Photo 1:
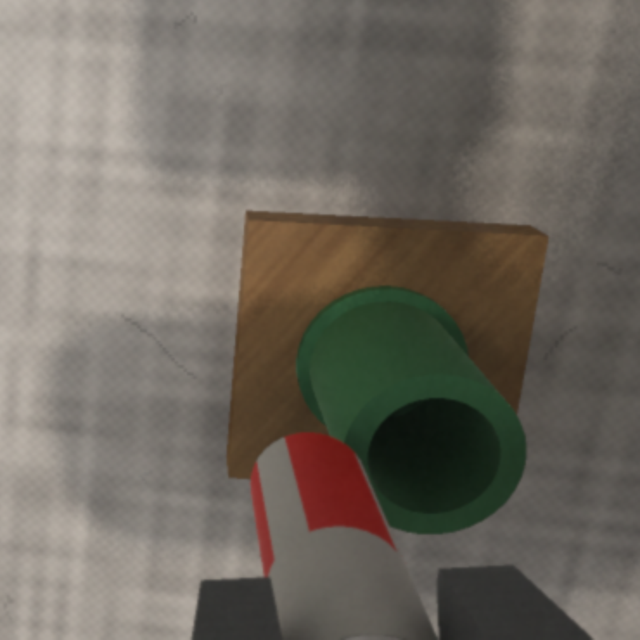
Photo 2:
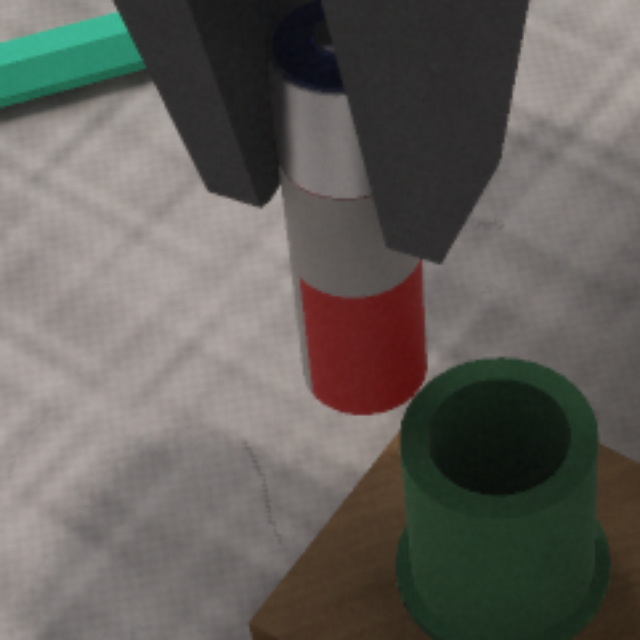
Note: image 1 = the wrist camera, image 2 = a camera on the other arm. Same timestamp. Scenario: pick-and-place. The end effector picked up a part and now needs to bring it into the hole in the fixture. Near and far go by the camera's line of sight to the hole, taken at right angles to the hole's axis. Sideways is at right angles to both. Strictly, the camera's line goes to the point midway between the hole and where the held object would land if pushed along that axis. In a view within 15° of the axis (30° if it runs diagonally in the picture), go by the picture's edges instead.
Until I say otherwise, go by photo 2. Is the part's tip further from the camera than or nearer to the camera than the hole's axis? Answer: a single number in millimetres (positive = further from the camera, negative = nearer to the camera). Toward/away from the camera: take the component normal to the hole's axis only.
7.7
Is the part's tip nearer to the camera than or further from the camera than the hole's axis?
further
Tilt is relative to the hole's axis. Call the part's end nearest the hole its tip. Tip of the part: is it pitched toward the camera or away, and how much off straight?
Toward, 2°
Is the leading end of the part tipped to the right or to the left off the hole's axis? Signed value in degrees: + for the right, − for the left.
-1
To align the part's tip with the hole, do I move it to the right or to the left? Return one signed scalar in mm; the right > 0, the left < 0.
14.8
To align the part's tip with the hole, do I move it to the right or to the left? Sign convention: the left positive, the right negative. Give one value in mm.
-14.8
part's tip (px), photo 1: (307, 483)
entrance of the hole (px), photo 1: (433, 456)
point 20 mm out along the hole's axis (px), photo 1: (492, 558)
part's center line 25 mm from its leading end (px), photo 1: (347, 621)
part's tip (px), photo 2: (365, 368)
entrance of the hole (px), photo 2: (499, 436)
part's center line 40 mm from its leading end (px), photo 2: (344, 116)
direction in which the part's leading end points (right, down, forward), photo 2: [-0.03, 0.59, 0.80]
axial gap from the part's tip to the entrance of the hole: 4.5 mm
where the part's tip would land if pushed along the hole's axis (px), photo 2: (368, 392)
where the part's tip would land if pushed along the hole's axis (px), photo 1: (302, 464)
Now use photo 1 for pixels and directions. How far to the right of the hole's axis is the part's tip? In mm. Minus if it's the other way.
-15.8
